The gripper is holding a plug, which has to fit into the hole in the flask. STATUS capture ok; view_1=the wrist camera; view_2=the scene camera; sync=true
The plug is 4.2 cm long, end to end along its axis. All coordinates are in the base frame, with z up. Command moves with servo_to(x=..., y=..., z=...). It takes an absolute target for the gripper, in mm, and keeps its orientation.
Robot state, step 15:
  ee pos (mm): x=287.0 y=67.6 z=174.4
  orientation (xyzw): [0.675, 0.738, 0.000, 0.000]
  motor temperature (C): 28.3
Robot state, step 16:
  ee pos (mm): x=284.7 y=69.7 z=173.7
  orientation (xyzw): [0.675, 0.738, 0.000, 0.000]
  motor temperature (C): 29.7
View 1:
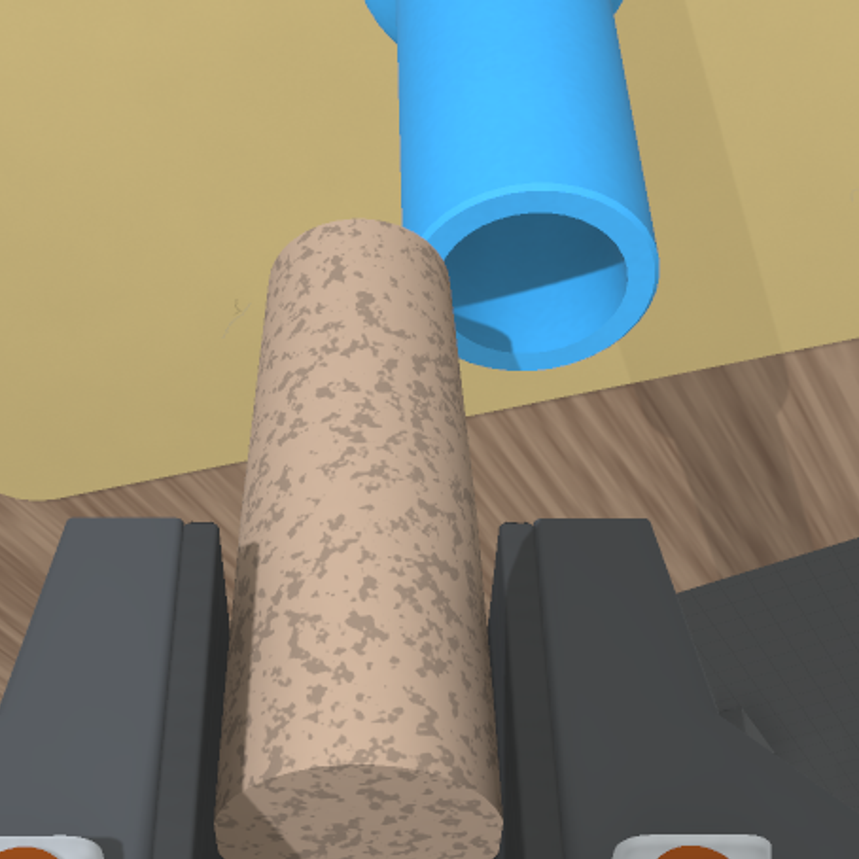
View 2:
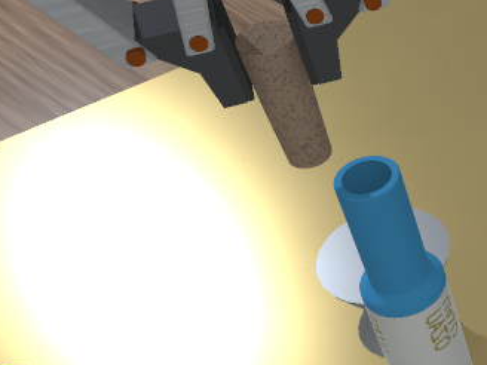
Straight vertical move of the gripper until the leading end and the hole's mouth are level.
servo_to(x=284.7, y=69.7, z=165.6)
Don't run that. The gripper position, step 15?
x=287.0 y=67.6 z=174.4
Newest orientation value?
[0.675, 0.738, 0.000, 0.000]
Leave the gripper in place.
servo_to(x=284.7, y=69.7, z=173.7)
